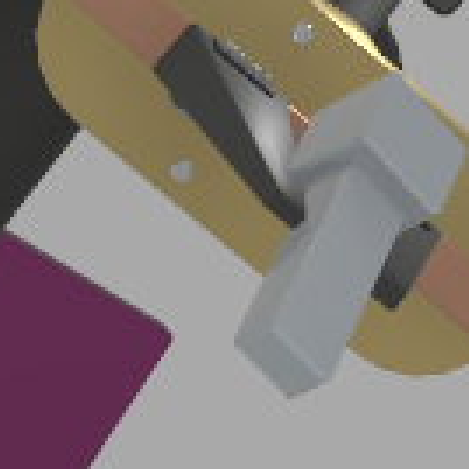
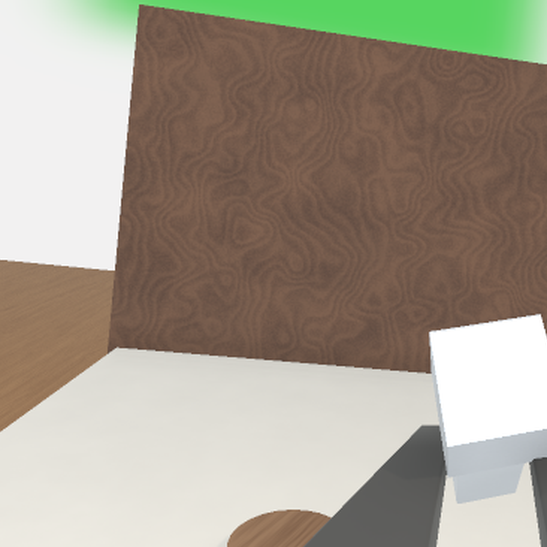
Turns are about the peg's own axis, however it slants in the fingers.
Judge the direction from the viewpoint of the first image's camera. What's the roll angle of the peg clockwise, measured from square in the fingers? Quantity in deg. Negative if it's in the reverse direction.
11
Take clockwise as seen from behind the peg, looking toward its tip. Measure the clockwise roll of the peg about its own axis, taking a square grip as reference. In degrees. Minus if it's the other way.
-11
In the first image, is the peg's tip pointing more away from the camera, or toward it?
Toward
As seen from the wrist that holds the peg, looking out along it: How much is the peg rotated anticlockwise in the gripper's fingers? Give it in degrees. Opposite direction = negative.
11
